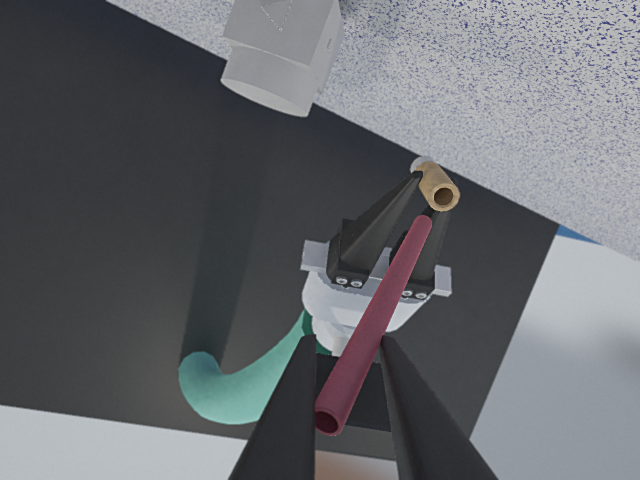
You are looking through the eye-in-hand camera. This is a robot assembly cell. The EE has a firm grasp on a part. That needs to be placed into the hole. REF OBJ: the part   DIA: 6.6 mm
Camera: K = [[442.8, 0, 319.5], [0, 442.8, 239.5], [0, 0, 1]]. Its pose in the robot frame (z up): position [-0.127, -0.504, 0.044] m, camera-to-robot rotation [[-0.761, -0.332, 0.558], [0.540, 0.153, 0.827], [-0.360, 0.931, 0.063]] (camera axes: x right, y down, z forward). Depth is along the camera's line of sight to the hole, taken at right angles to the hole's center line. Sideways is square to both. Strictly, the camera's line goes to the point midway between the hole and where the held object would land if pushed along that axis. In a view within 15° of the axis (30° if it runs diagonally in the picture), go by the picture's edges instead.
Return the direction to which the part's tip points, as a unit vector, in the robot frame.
[0.32, 0.84, -0.44]

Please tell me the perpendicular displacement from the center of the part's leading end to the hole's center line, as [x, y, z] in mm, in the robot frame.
[-6.1, 0.7, -9.8]

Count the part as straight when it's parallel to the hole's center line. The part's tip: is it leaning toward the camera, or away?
away

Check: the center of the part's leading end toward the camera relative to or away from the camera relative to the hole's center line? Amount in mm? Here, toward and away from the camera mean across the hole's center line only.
1.7 mm away

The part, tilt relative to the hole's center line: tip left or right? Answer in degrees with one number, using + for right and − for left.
+17

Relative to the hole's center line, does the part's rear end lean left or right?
Left
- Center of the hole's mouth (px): (443, 197)
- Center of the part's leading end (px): (423, 223)
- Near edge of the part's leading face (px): (419, 215)
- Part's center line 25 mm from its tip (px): (409, 251)
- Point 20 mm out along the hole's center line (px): (458, 218)
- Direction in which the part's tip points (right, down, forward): [0.37, -0.39, 0.84]
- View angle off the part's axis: 23 degrees
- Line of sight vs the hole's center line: 26 degrees
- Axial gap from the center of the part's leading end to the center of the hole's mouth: 7.0 mm
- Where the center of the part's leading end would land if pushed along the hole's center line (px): (419, 216)
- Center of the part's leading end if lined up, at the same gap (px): (448, 204)
